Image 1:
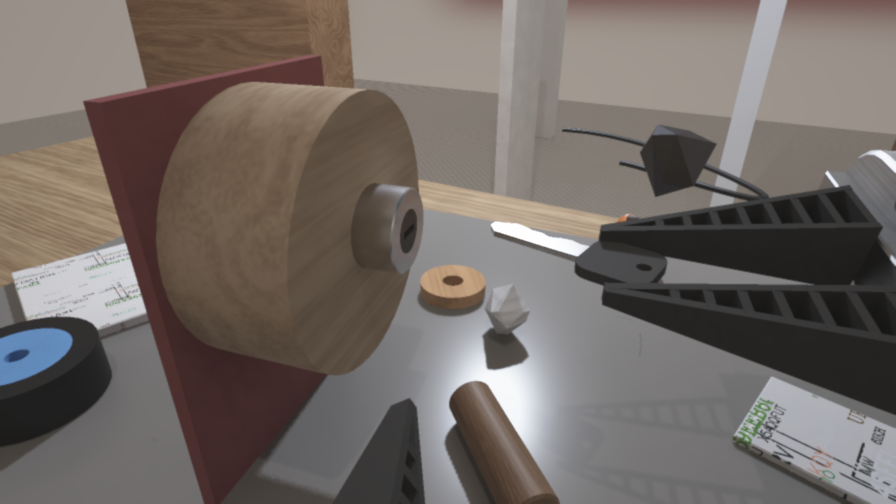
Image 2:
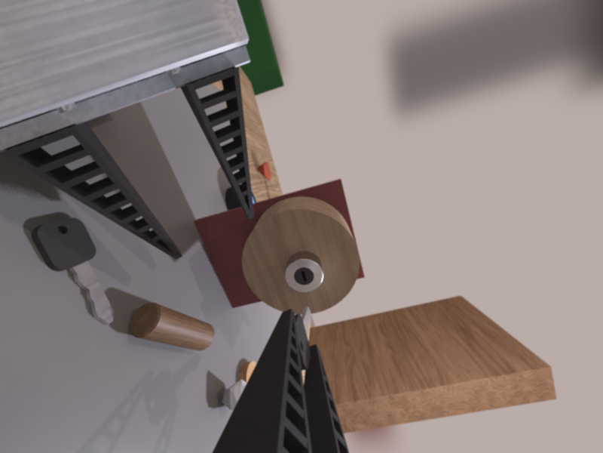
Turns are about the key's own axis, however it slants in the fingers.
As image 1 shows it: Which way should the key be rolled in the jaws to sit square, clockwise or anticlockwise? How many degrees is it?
11° anticlockwise
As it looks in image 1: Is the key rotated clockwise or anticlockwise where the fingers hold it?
Clockwise
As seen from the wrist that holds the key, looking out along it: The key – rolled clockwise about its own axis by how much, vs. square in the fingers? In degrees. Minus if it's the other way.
11
